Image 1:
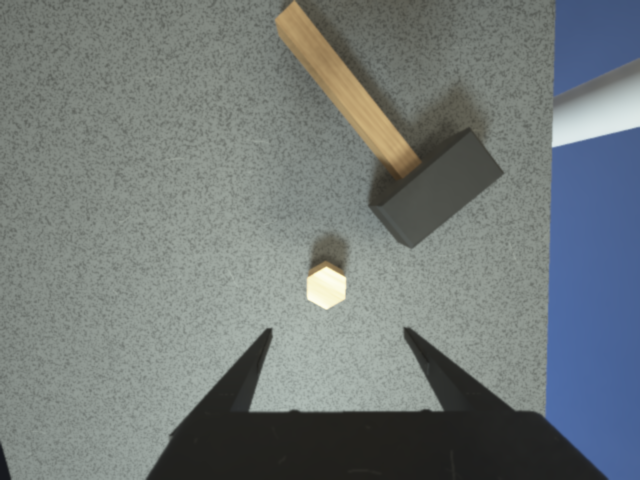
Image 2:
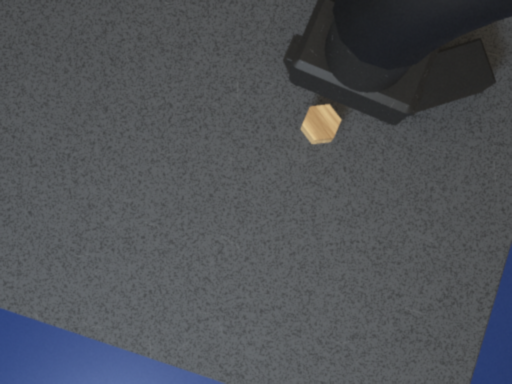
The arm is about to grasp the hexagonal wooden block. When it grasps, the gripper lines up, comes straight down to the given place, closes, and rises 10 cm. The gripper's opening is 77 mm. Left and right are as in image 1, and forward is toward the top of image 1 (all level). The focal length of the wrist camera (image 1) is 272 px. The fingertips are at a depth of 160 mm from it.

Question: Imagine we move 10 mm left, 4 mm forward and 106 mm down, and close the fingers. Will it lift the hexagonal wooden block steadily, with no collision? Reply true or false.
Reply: true
